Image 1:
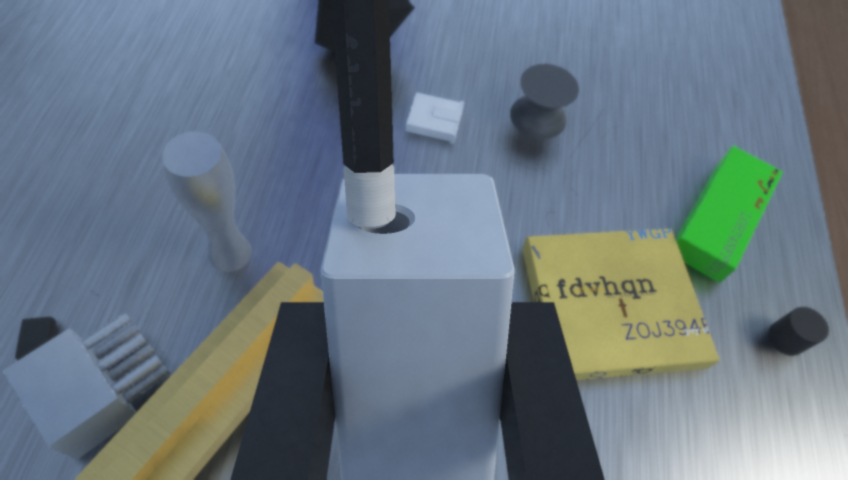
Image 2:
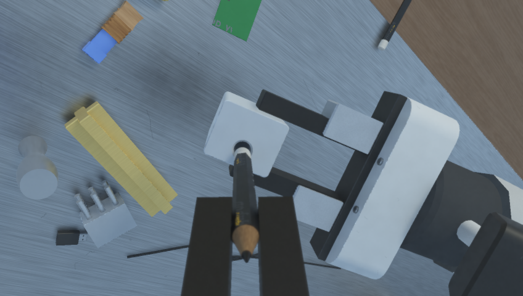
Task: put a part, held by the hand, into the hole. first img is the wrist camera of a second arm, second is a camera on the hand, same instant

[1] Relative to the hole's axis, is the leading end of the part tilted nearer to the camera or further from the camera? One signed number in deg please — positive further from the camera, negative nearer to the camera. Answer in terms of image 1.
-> -1
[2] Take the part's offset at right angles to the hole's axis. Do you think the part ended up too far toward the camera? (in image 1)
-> Yes
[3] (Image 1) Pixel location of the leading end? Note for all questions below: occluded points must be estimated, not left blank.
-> (371, 219)
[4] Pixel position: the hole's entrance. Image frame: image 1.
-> (384, 217)
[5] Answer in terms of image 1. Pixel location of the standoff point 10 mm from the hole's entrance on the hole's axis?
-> (383, 170)
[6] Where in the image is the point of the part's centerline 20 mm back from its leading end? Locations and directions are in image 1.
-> (366, 119)
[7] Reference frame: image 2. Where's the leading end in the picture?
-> (242, 155)
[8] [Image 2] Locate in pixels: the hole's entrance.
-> (242, 150)
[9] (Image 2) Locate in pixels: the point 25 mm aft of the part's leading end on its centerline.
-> (242, 167)
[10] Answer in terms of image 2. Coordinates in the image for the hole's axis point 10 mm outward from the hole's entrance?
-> (243, 154)
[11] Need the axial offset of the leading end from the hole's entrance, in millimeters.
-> 0.2 mm
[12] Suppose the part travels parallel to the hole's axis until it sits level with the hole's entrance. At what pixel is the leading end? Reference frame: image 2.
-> (242, 154)
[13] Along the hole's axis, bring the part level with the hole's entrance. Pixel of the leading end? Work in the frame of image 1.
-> (371, 220)
